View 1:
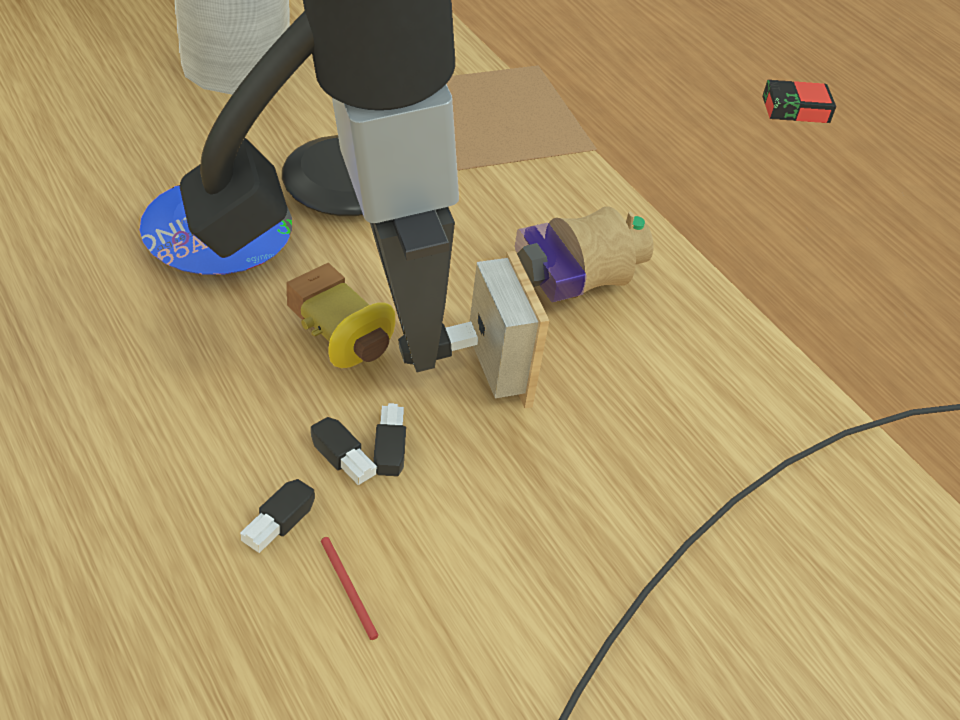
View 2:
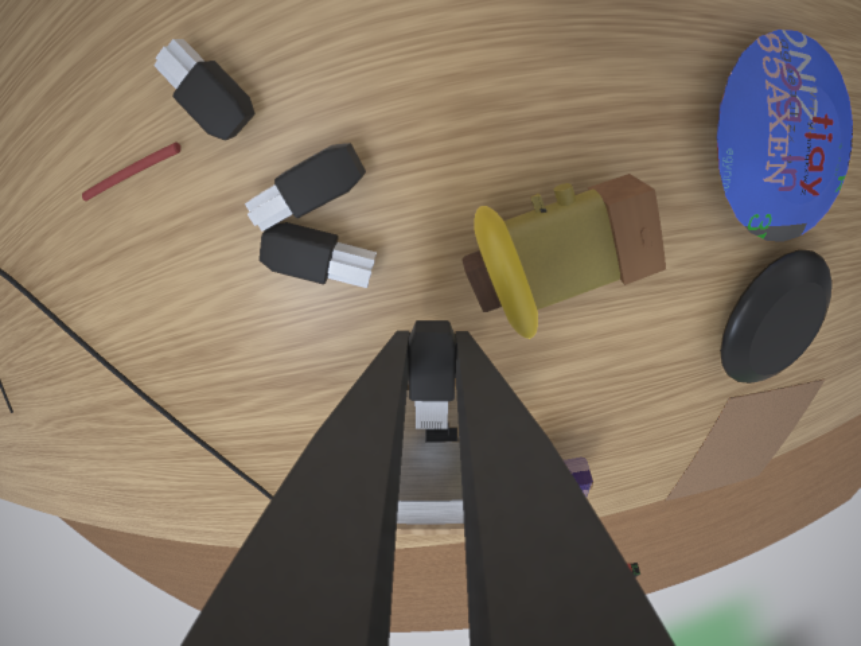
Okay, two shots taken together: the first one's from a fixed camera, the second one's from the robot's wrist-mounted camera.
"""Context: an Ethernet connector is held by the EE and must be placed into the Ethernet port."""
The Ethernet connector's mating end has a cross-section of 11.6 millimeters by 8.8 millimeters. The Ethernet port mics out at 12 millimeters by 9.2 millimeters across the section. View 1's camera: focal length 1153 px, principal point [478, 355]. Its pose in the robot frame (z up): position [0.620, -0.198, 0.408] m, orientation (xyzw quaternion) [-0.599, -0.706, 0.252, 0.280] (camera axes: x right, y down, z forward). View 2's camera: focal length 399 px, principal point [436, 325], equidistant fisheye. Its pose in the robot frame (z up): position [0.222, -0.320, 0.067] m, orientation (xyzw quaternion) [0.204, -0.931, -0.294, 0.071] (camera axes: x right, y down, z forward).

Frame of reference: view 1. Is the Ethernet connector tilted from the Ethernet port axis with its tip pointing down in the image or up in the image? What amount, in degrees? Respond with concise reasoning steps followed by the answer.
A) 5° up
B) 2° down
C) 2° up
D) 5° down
Tip at [474, 332]
30 mm back along its center line: [421, 346]
If it were straight, that would be at [421, 341]
The difference has a component of 5.0 px down in the image
At about 1.86 px/mm, that's 5.0 / 1.86 = 2.7 mm
Its rear end leans asin(2.7 / 30) = 5° that way, so its tip points up in the image
Answer: A

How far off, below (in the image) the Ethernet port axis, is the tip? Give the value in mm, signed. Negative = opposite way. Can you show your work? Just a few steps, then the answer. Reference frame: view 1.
Tip at [474, 332], Ethernet port at [481, 324]
Gap along the axis ≈ 5.0 mm
Pushed straight in, it lands at [483, 331]
Its miss has a component of 7.1 px down in the image
Scale that way ≈ 1.83 px/mm
Offset = 7.1 / 1.83 = 3.9 mm
Answer: 3.9

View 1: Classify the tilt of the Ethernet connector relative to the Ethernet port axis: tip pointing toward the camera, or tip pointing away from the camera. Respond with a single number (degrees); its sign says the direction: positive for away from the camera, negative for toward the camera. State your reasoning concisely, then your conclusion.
If it were straight, the Ethernet connector would be seen about 74° from end-on
It's seen about 81° from end-on
Its rear end leans 81 - 74 = 7° away from the camera, so its tip points toward the camera
Answer: -7
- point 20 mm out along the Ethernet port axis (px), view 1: [446, 330]
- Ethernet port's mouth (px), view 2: [441, 434]
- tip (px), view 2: [431, 423]
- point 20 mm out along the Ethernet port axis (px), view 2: [442, 398]
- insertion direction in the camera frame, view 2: [-0.01, 0.82, 0.58]
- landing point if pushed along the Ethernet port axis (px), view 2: [431, 431]
